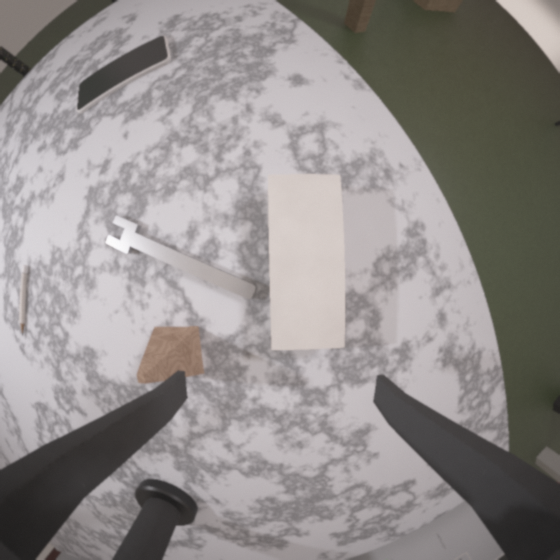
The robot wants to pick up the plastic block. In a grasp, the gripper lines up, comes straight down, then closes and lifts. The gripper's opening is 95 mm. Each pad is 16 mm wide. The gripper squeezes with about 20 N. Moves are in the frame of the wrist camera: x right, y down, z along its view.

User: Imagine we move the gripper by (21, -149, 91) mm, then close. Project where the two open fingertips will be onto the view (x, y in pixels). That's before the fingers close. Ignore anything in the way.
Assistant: (250, 169) and (358, 173)

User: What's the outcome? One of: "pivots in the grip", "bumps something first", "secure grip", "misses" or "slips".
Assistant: misses

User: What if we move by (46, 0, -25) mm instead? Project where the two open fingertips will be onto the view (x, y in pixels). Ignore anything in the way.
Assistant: (277, 415) and (475, 393)

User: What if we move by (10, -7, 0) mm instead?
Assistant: (203, 373) and (393, 374)

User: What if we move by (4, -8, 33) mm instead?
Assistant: (209, 353) and (363, 355)

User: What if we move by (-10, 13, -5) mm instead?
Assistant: (168, 408) and (356, 417)
